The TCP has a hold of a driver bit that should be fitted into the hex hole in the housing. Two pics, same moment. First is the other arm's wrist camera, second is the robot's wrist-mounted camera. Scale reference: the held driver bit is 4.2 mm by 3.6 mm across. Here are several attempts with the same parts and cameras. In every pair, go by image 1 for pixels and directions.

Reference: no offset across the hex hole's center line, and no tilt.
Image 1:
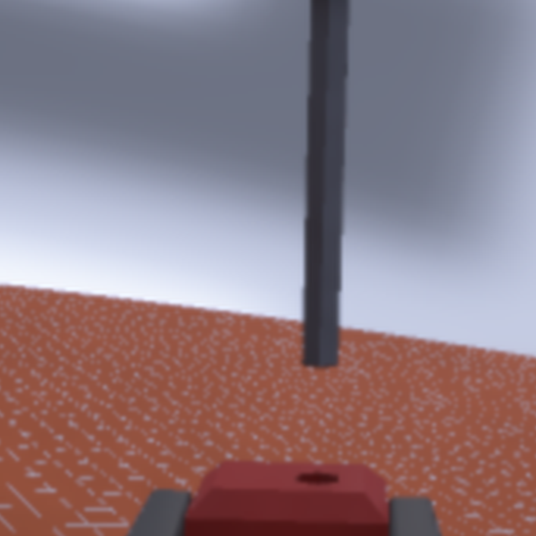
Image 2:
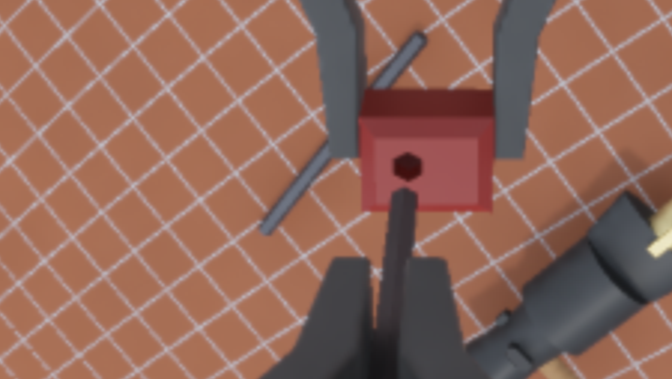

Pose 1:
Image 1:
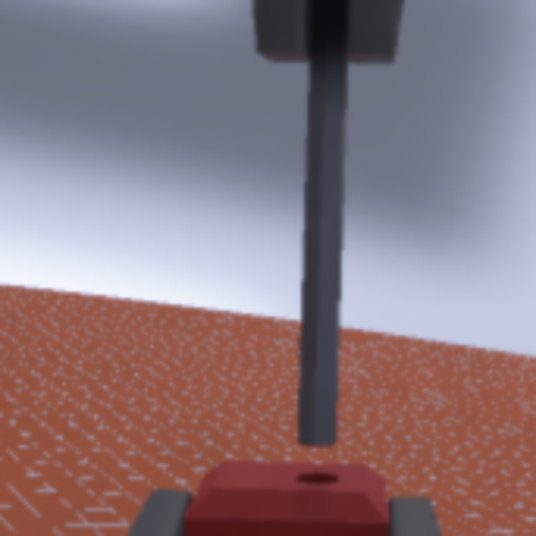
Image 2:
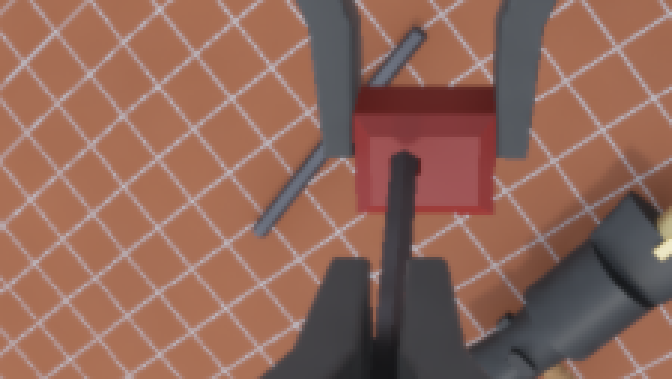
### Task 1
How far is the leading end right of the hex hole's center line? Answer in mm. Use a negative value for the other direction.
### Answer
-0.2

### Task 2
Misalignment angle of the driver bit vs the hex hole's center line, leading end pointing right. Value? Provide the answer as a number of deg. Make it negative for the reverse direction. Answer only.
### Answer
0

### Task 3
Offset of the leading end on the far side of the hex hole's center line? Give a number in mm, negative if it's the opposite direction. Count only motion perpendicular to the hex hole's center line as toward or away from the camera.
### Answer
-2.4

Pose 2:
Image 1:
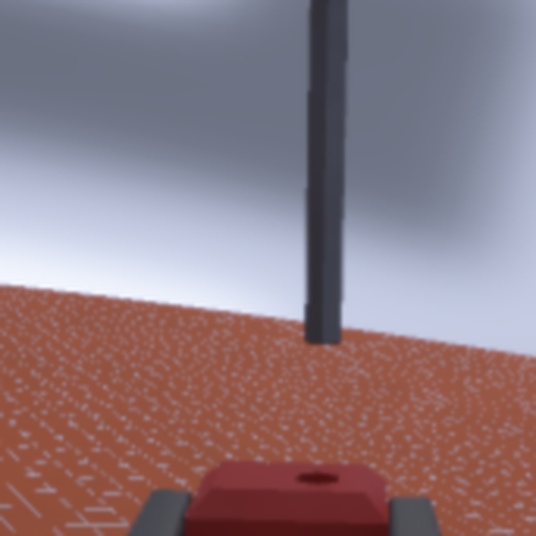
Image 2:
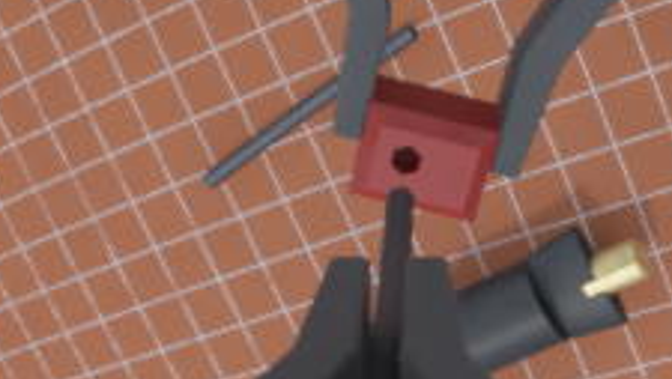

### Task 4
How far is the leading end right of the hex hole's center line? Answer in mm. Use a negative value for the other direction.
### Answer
0.2

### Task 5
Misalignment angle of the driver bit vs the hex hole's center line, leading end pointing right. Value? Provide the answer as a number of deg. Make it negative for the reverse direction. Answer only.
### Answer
1

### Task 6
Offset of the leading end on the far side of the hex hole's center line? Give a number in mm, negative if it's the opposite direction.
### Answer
0.1
